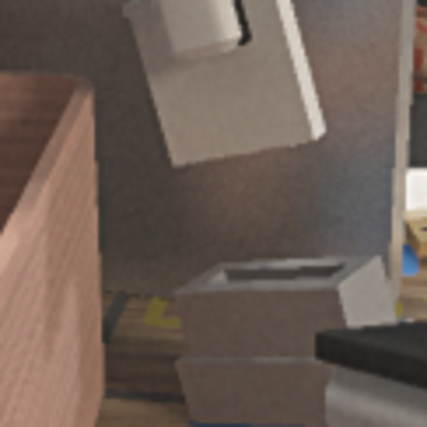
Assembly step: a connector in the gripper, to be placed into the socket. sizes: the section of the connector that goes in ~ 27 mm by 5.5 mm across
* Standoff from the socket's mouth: 23.3 mm
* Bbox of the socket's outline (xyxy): [204, 264, 347, 282]
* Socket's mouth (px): (274, 273)
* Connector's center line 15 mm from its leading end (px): (225, 66)
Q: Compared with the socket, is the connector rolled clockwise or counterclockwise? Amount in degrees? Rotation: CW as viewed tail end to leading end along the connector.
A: Counterclockwise, 13°
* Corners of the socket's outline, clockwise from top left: (204, 282), (224, 270), (347, 264), (329, 277)
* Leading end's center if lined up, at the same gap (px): (242, 148)
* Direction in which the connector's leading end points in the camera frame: [0.25, 0.95, 0.20]
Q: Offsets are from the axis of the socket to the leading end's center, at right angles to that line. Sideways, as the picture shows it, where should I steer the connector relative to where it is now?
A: Further left
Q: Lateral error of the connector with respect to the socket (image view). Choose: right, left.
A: Right
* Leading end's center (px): (249, 150)
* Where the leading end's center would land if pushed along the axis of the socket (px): (282, 276)
